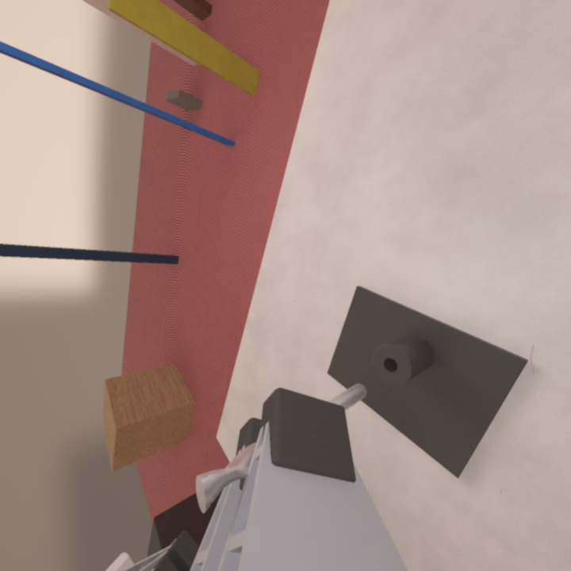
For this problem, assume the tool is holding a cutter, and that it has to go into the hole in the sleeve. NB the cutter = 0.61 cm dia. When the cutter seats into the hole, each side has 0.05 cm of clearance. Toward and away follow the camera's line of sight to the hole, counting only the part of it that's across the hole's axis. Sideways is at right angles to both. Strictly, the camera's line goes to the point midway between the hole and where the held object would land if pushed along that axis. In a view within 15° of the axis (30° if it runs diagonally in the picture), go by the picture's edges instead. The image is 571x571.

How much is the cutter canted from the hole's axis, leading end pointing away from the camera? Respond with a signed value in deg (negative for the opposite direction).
+11

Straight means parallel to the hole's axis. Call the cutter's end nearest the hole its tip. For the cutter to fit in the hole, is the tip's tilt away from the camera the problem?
Yes

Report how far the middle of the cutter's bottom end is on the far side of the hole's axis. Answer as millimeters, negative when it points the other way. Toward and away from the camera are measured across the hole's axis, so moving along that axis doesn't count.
+4.1

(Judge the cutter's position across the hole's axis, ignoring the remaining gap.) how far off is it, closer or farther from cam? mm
farther, 4.1 mm
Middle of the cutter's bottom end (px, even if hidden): (360, 390)
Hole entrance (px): (390, 365)
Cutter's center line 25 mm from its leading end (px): (334, 407)
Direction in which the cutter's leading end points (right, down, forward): [0.61, 0.09, 0.79]
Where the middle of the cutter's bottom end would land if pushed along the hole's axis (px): (388, 375)
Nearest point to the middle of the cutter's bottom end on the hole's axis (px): (362, 379)
